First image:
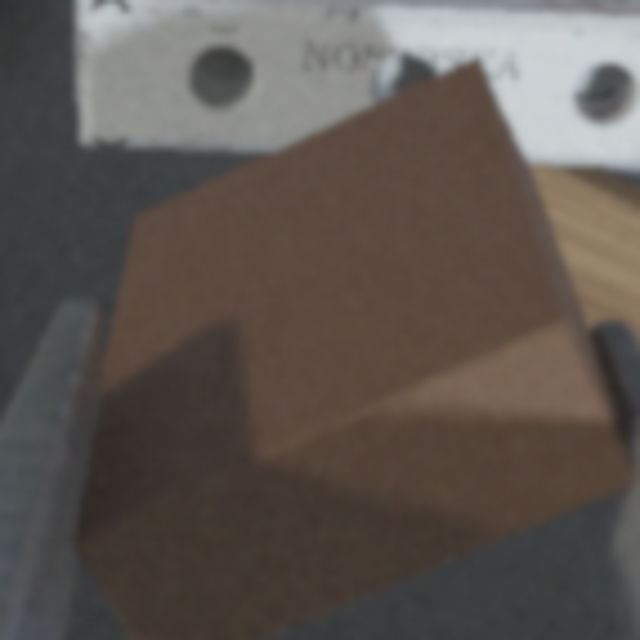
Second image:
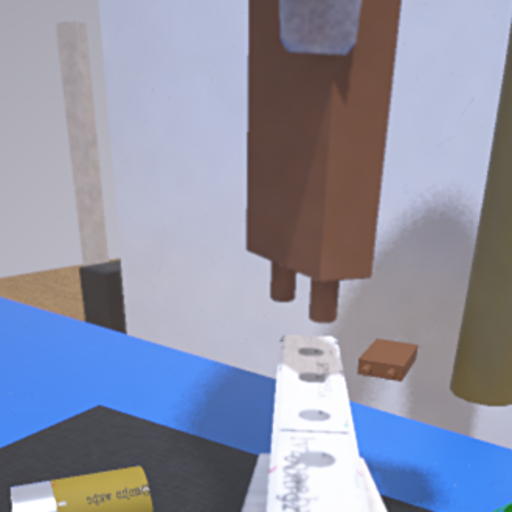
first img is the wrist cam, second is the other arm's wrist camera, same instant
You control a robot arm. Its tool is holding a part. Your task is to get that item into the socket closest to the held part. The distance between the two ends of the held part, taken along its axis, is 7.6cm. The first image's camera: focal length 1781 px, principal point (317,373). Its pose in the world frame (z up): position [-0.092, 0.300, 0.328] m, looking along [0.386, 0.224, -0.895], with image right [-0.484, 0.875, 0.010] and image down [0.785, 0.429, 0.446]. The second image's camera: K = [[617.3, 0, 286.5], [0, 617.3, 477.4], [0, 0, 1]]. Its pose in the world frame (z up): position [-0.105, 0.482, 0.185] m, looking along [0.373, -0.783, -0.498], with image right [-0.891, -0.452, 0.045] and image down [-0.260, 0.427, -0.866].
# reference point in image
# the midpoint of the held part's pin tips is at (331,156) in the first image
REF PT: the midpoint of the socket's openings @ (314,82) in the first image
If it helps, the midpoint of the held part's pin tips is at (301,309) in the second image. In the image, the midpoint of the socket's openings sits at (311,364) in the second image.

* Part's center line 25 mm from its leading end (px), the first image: (337,243)
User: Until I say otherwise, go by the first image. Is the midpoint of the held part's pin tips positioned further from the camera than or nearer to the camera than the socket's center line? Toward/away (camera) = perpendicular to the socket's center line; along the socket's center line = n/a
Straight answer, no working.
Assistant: Further
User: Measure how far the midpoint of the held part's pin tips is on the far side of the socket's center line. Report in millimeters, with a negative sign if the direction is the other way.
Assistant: 3.8
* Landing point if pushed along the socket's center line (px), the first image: (329,112)
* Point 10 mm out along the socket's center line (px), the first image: (315,109)
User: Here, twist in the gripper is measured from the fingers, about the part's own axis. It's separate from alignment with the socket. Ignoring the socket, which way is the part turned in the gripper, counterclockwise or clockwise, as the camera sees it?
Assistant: It's turned counterclockwise in the gripper.
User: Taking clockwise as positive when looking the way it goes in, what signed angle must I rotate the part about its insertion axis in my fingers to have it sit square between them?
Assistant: 29°
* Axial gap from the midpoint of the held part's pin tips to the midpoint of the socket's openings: 15.5 mm
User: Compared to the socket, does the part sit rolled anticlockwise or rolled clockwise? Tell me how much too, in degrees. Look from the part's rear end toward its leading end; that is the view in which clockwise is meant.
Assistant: 29° anticlockwise
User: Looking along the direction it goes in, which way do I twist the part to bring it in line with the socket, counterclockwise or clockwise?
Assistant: Twist it 29° clockwise.
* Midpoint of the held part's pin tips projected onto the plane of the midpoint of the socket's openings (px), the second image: (298,365)
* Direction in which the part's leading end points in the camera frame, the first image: [-0.01, -0.45, 0.89]
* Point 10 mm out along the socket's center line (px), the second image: (313,328)
